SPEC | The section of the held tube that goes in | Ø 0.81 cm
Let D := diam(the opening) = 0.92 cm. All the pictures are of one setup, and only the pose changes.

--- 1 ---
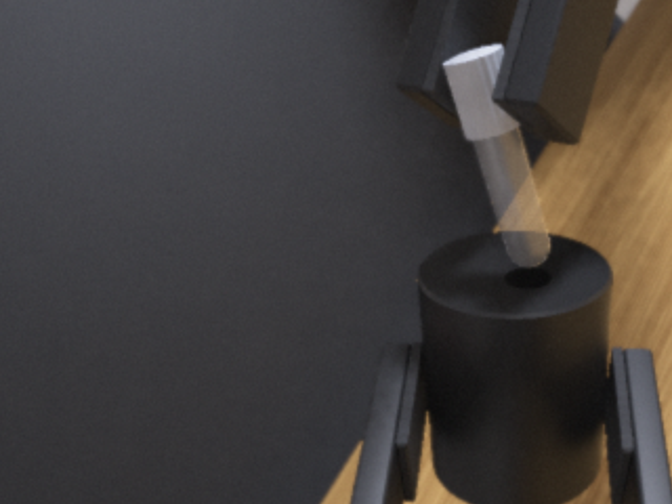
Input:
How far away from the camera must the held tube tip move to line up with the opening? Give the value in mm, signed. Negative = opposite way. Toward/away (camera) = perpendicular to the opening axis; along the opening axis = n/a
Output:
+1.4
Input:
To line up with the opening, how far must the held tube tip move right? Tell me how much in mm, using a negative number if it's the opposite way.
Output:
-1.1
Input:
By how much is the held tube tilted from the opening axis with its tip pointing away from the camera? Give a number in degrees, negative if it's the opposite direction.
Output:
-1
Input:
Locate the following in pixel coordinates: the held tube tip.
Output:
(533, 264)
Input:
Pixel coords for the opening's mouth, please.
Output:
(527, 277)
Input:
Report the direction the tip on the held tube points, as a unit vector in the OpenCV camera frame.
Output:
[0.26, 0.85, 0.45]

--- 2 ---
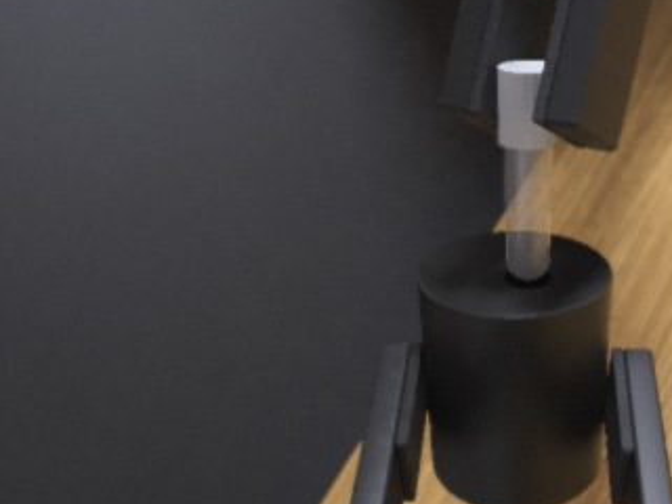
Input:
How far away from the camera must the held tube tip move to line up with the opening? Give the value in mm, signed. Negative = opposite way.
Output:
0.0
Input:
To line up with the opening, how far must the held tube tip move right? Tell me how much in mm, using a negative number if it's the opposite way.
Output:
0.0
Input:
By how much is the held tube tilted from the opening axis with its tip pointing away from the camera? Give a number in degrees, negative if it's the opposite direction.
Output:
0
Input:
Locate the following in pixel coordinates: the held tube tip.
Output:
(527, 277)
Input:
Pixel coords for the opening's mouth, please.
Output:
(527, 277)
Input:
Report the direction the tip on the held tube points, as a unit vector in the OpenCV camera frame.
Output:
[0.01, 0.88, 0.48]

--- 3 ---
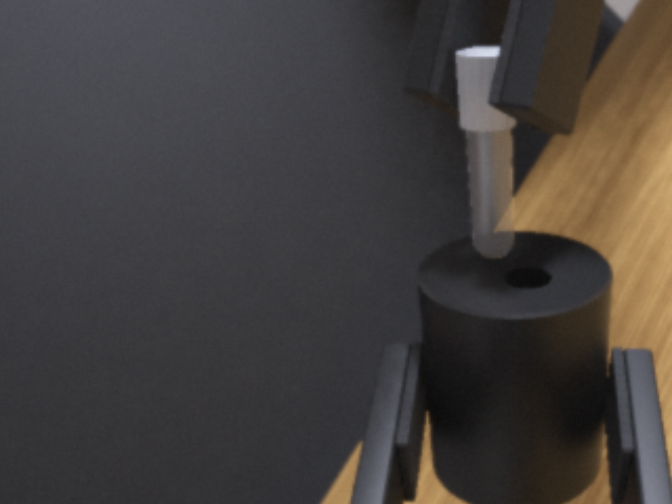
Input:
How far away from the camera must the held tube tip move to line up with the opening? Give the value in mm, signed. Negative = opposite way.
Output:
-7.5
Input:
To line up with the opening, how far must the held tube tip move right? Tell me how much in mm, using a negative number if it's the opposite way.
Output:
+6.5
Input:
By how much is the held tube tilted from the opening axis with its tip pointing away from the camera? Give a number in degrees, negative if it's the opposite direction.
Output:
-1
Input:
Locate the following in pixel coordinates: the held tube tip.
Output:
(494, 256)
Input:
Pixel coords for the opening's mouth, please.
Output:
(527, 277)
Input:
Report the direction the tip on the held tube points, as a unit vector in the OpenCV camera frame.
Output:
[0.03, 0.88, 0.47]

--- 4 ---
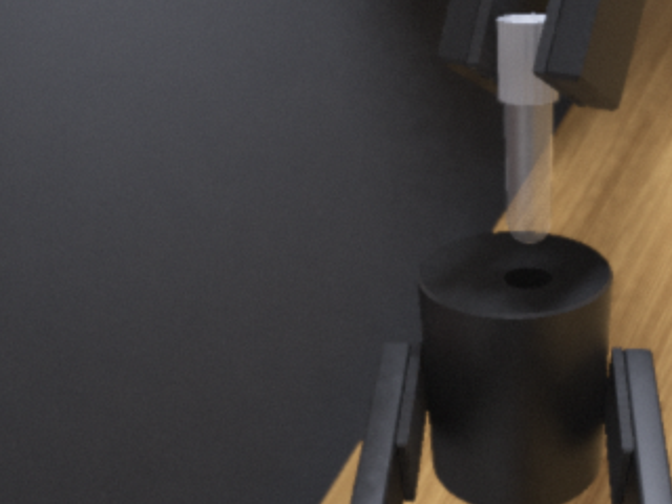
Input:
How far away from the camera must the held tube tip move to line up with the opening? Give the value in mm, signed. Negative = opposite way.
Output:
-0.1
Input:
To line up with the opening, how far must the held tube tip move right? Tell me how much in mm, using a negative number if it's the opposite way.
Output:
-0.3
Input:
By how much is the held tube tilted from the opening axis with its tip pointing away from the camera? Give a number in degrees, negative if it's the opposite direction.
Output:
0
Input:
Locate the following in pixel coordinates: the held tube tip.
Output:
(529, 241)
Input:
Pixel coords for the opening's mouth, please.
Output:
(527, 277)
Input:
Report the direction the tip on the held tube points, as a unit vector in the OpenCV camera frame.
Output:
[0.01, 0.88, 0.48]

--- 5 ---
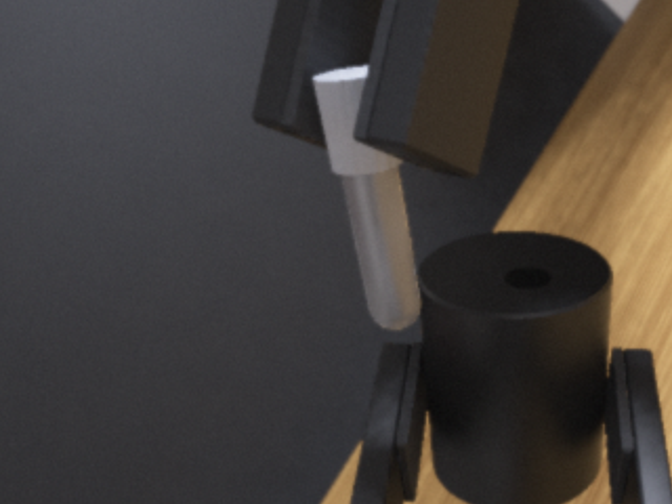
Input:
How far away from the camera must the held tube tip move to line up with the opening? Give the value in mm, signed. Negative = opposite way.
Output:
+23.6
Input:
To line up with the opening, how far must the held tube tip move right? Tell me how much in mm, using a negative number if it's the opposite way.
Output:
+22.7
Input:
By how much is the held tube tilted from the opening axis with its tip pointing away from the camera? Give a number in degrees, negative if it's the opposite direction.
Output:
-2
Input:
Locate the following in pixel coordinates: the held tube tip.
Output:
(399, 326)
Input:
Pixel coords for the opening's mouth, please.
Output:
(527, 277)
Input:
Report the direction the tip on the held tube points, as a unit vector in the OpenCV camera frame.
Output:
[0.09, 0.89, 0.45]
